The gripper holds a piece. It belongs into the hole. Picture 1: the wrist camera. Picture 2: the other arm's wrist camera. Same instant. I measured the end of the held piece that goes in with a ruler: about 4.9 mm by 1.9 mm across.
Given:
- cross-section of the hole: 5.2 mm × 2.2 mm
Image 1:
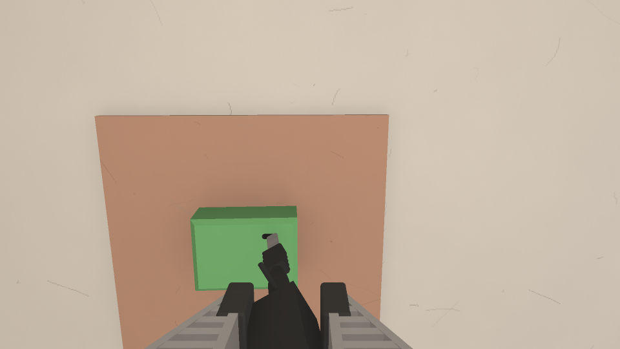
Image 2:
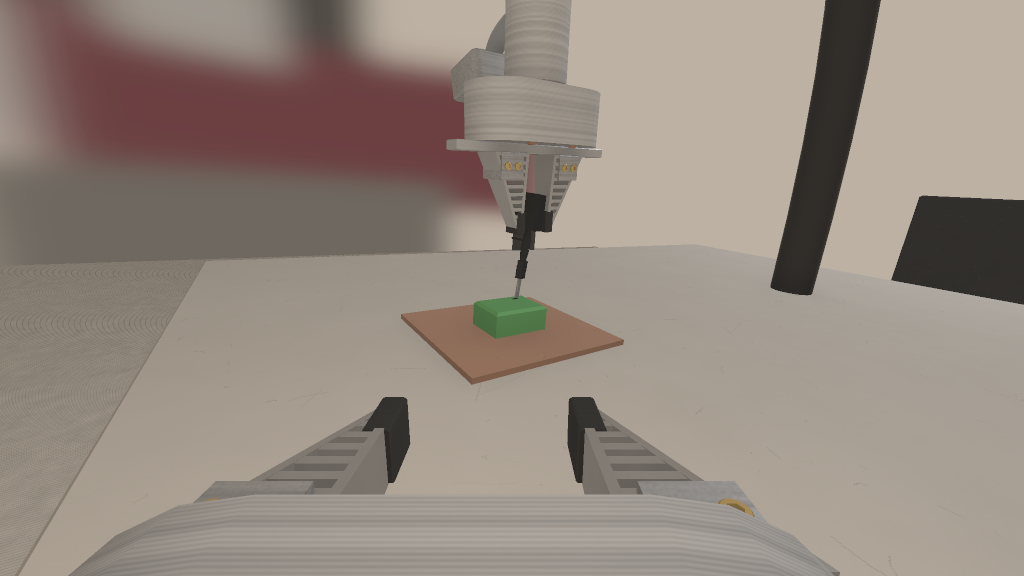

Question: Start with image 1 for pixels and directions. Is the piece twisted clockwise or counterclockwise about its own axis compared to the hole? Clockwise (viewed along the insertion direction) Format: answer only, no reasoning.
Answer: counterclockwise

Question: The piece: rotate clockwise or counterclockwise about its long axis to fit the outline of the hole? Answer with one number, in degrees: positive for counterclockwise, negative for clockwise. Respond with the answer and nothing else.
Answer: -28

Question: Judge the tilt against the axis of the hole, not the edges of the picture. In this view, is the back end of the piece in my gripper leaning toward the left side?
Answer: No

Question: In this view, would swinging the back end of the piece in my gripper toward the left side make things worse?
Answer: No

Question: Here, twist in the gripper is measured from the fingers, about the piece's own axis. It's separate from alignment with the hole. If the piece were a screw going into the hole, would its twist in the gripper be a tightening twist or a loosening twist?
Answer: It would be a loosening twist of 28 degrees.

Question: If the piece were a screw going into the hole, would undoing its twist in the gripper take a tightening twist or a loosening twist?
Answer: It would take a tightening twist of 28 degrees.

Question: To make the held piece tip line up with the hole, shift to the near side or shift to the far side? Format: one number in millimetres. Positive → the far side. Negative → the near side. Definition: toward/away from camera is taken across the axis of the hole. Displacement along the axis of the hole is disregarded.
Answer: 0.4

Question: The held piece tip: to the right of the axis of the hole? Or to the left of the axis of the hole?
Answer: right

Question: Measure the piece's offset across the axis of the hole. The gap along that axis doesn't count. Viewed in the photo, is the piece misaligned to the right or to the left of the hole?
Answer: Right

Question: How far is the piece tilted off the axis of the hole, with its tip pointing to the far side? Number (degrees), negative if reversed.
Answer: -1
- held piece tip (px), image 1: [272, 236]
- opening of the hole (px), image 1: [268, 236]
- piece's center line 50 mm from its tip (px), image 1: [282, 308]
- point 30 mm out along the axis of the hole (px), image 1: [263, 270]
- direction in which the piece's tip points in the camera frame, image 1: [-0.15, -0.24, 0.96]
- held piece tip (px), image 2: [516, 297]
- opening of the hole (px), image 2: [514, 298]
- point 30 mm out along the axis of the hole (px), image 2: [517, 259]
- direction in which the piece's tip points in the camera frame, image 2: [-0.16, 0.96, 0.23]
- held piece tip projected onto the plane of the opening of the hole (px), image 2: [516, 298]
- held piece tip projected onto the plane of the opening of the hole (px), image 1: [272, 236]

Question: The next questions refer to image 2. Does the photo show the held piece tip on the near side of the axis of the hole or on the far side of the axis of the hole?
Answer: far side
